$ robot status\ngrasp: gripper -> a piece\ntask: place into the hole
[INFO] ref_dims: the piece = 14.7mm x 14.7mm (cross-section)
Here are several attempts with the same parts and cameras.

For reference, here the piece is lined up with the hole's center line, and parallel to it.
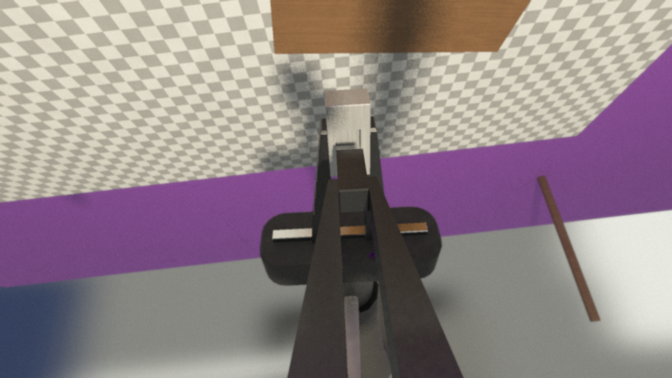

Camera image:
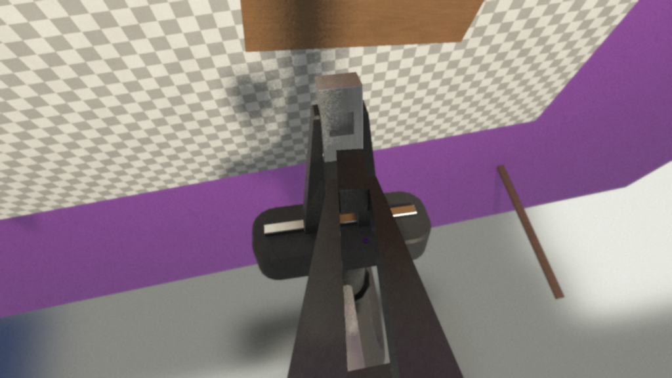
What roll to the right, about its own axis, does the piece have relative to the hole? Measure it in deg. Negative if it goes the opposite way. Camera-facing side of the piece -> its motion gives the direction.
0
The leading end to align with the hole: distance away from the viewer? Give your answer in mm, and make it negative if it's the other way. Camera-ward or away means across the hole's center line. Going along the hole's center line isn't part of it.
-6.3

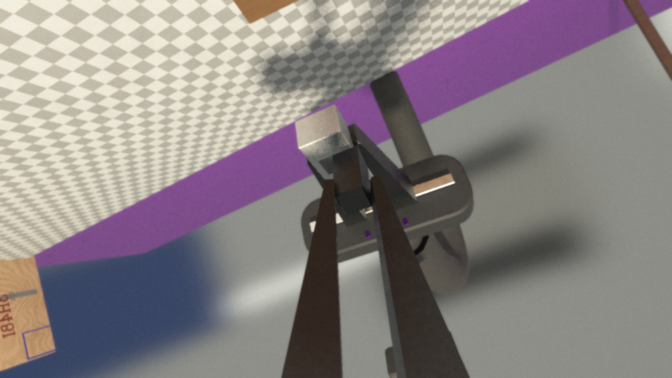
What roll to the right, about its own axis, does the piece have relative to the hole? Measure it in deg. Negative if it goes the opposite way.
+1
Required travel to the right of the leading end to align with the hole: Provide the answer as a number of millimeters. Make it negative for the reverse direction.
-8.5
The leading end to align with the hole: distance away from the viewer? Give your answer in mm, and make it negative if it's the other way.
+8.4
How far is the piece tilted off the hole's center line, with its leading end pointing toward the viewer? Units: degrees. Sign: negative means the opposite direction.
-16

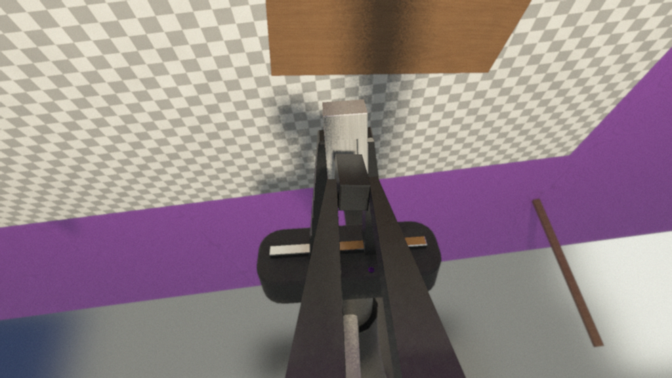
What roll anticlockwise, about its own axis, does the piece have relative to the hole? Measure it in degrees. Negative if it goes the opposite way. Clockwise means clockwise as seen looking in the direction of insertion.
-6
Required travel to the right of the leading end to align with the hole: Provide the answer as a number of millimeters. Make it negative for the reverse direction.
-0.2
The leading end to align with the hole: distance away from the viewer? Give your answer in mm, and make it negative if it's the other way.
+0.2
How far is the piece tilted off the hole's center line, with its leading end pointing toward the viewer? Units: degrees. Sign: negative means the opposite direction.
-4

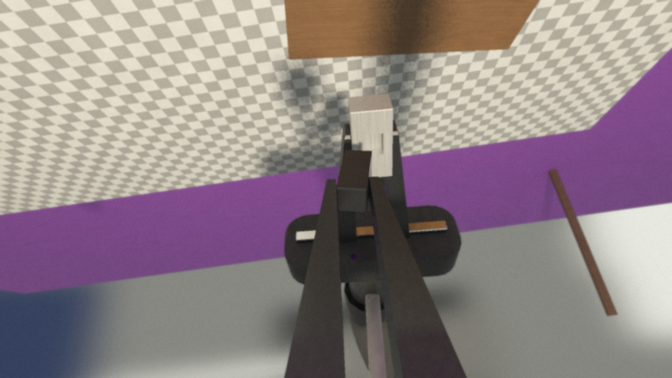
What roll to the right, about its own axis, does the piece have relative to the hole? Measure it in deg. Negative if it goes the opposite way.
+2
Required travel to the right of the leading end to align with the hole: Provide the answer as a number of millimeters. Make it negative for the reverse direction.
+8.7
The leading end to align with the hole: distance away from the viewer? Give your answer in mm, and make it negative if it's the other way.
+7.7
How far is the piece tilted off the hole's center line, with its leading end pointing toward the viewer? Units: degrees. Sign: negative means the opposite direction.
-4

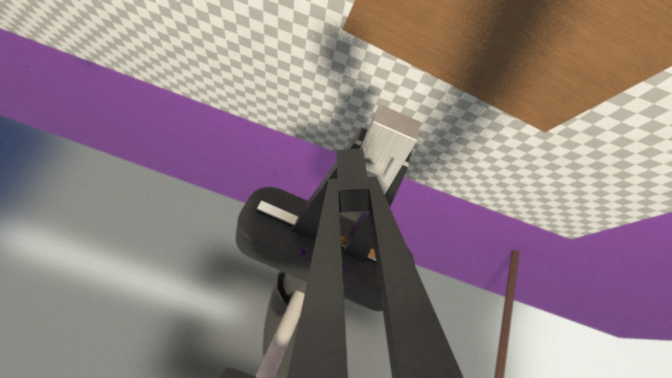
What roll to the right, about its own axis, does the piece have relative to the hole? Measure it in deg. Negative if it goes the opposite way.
-22
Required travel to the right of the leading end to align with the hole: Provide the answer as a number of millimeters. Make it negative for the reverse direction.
+15.0
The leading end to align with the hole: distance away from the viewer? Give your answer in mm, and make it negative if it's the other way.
+0.6
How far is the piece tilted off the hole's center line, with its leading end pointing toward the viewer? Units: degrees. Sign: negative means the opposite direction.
-4

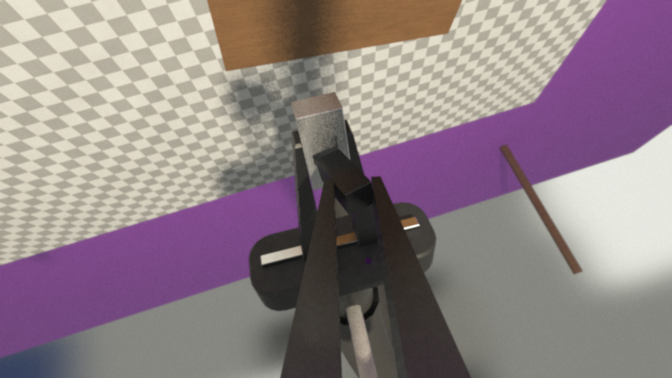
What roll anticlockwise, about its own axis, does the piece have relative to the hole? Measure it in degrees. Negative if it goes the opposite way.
+4
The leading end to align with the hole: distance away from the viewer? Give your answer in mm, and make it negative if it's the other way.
-4.7
